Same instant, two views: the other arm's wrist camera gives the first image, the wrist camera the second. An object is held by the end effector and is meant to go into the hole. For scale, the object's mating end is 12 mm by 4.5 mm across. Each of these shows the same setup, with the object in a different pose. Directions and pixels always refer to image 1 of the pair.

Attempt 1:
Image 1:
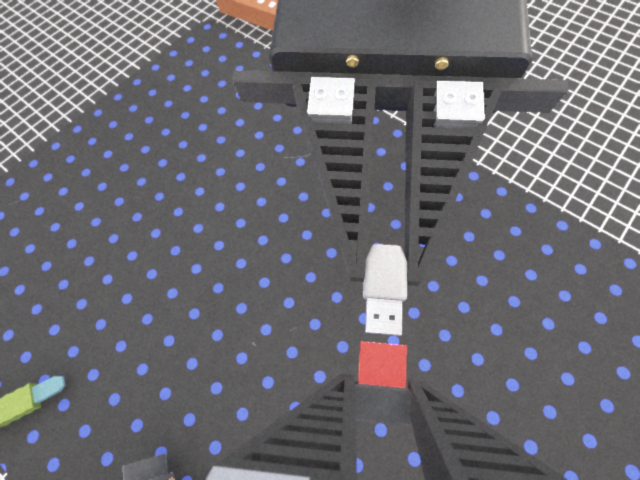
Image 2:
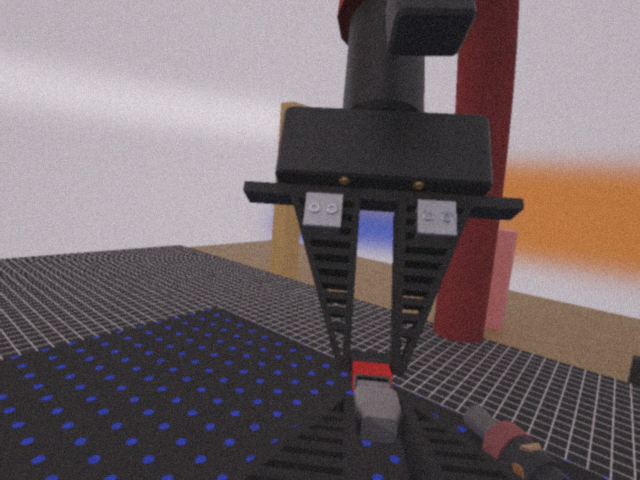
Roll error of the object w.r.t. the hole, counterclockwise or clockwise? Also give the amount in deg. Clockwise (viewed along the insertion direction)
0°
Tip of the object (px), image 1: (382,334)

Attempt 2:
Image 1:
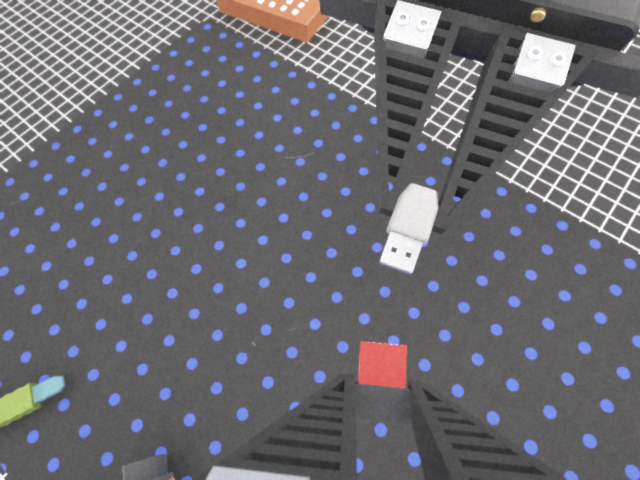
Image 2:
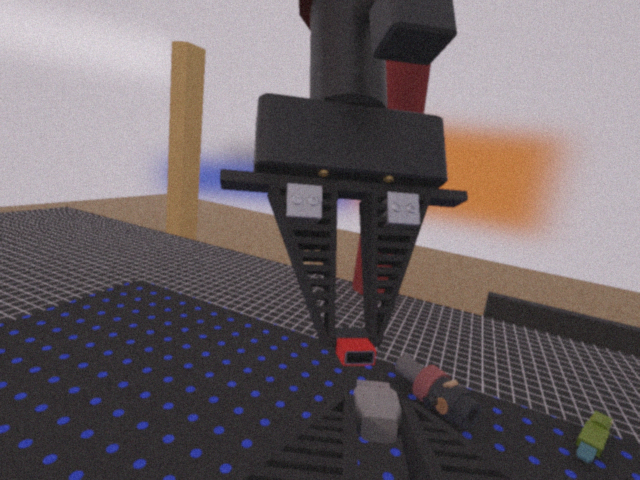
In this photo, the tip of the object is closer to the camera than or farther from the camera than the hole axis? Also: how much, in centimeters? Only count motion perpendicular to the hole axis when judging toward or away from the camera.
0.0 cm
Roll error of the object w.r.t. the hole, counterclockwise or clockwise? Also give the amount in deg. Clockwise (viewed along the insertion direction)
0°
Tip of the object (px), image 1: (395,268)

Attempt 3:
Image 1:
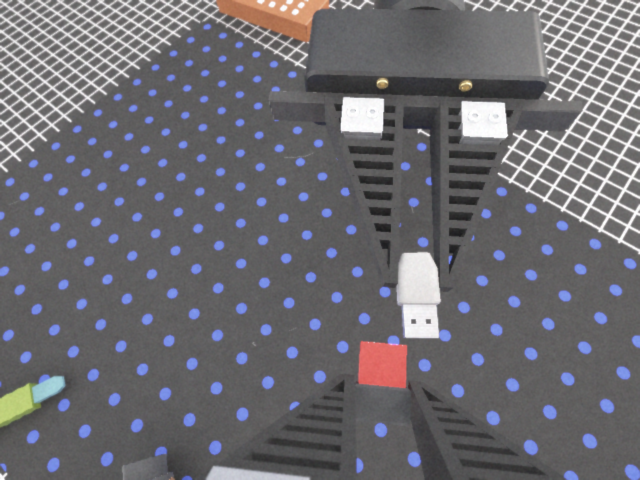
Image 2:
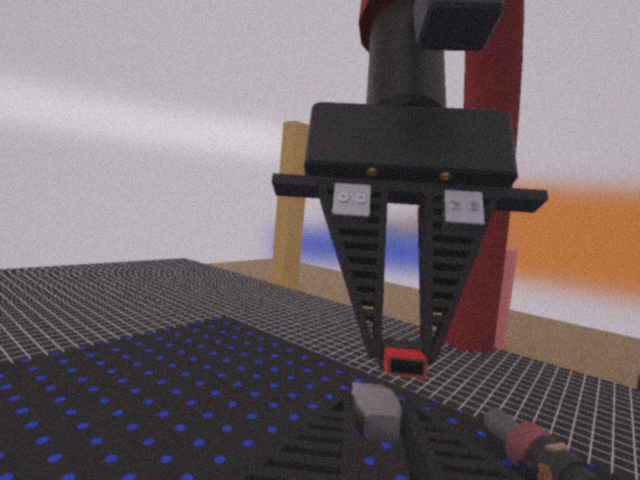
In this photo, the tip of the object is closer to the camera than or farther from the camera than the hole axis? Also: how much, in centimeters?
Farther, 1.1 cm
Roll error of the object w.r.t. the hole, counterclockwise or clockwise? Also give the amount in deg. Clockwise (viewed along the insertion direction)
0°
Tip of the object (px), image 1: (420,338)

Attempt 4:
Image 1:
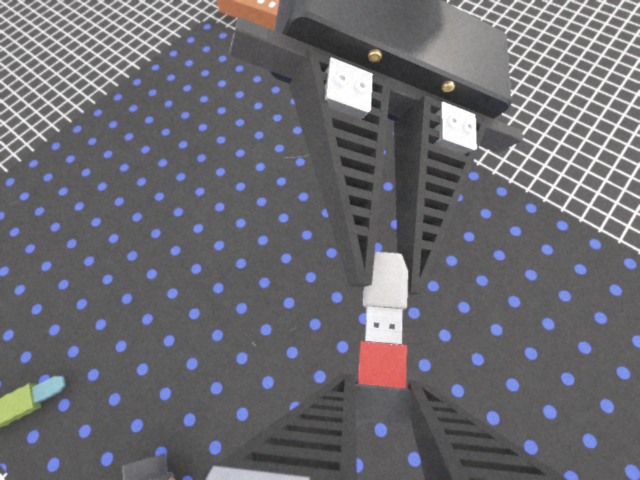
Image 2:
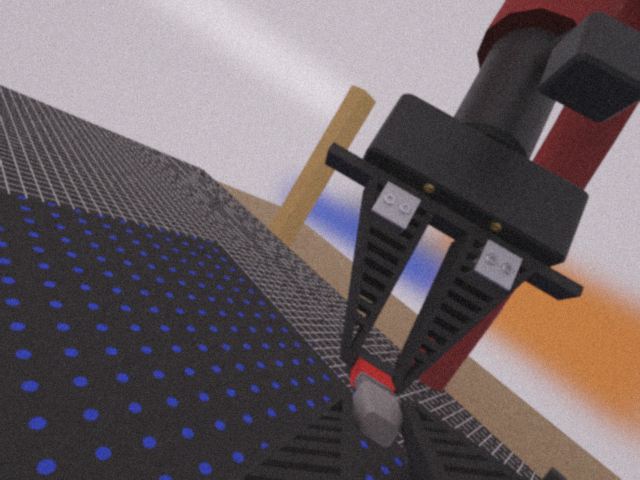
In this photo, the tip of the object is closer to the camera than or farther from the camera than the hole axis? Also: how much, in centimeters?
0.0 cm
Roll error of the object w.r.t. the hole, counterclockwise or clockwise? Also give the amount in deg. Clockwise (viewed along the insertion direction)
0°
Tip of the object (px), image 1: (382,343)
